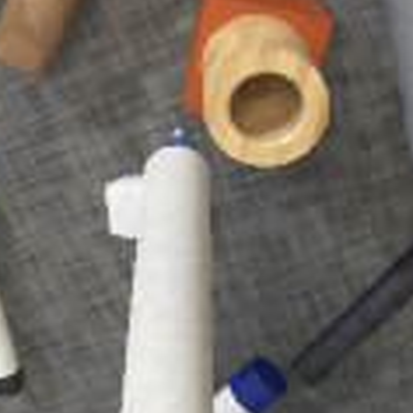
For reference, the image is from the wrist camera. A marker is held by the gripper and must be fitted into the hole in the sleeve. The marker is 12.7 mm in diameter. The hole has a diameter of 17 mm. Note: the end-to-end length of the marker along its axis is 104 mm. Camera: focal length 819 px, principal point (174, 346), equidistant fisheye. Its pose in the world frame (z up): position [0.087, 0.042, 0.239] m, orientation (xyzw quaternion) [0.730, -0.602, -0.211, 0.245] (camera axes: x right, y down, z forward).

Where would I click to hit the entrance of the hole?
(267, 109)
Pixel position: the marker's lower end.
(178, 132)
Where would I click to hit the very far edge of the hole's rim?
(270, 143)
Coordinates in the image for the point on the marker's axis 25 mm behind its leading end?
(176, 195)
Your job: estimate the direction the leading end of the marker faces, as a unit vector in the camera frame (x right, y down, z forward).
[0.02, -0.68, 0.73]
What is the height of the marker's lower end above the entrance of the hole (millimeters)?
10.9
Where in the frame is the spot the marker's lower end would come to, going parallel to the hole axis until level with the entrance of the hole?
(178, 113)
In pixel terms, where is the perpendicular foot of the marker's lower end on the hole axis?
(271, 127)
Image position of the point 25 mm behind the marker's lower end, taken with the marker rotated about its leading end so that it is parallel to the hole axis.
(177, 184)
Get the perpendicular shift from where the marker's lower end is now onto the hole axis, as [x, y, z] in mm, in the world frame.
[5.0, -19.2, 0.0]
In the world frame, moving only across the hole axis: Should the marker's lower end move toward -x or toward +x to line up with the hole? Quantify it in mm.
5.0 mm +x
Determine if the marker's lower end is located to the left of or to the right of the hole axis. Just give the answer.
Left
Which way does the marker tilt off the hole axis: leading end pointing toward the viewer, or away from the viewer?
Toward
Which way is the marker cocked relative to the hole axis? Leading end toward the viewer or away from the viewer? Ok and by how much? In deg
5 deg toward
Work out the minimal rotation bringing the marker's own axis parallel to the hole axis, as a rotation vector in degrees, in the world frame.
[0, 5, 0]
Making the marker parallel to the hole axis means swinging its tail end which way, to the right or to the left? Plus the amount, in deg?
1 deg right
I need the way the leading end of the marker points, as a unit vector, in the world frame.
[0.09, 0.01, -1.00]
